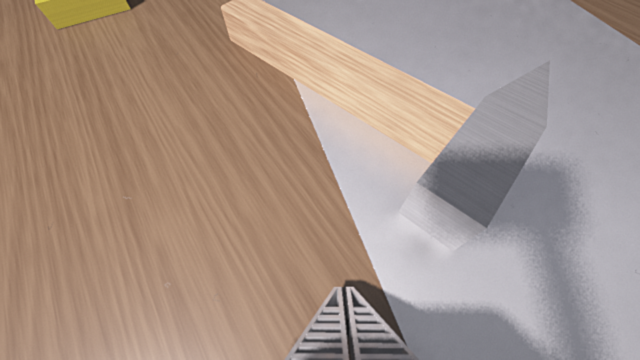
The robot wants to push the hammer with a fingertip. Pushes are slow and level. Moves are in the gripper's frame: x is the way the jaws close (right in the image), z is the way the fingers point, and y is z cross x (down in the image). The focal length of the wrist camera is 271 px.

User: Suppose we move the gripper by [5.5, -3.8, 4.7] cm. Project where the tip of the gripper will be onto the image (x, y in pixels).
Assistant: [439, 177]

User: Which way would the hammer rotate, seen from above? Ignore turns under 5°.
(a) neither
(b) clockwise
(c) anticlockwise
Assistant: a

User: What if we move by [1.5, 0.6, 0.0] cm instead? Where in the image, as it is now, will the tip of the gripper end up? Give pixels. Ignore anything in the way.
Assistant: [376, 305]
